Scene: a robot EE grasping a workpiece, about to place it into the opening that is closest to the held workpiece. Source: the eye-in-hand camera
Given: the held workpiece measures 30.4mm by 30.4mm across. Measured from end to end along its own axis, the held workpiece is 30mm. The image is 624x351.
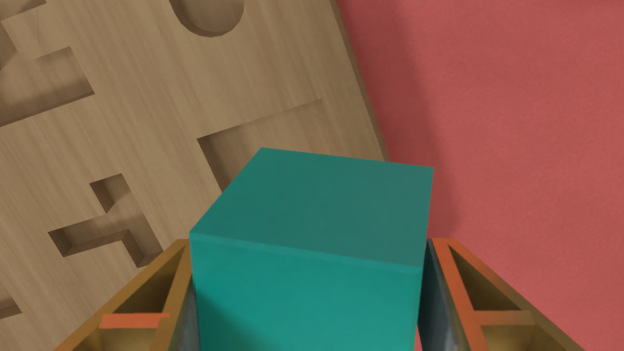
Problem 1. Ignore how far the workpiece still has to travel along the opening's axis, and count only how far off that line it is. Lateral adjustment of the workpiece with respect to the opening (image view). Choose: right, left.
Left
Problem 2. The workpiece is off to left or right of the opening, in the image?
Right
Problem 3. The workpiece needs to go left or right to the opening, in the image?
Left
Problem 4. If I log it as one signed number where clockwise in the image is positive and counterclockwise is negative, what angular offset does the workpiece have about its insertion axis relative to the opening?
20.7°
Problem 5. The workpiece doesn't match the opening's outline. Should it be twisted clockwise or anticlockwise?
anticlockwise
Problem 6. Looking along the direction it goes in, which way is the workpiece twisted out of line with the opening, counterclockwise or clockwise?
It's twisted 20.7° clockwise out of line.
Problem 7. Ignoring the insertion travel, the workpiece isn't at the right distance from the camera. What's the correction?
Move it farther from the camera.
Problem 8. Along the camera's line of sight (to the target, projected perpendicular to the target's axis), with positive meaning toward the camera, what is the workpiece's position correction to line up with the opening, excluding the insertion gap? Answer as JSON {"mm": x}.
{"mm": -11.2}
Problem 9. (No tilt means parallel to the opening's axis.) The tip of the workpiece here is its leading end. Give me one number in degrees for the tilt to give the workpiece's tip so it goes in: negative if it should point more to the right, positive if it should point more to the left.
+10.7°
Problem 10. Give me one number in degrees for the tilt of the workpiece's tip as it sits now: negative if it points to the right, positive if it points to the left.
-10.7°
